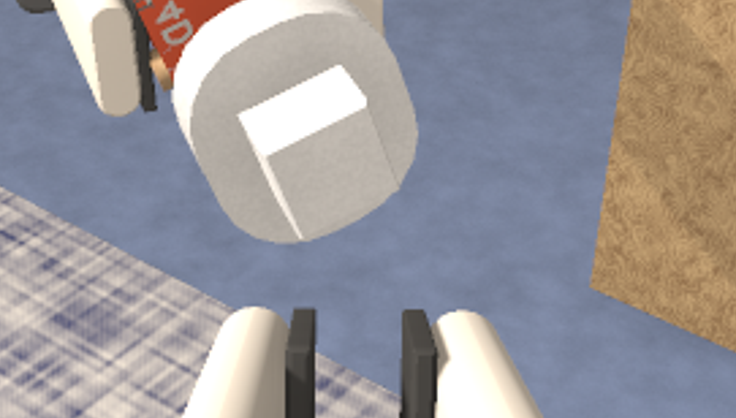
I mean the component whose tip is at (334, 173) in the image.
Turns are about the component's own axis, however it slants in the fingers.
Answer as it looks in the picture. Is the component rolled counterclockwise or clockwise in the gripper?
counterclockwise
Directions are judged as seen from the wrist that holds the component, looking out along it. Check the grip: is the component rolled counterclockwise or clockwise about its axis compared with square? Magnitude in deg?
clockwise, 18°
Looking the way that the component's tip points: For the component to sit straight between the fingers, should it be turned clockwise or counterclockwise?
counterclockwise
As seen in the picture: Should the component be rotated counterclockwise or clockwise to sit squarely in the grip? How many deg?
clockwise, 18°
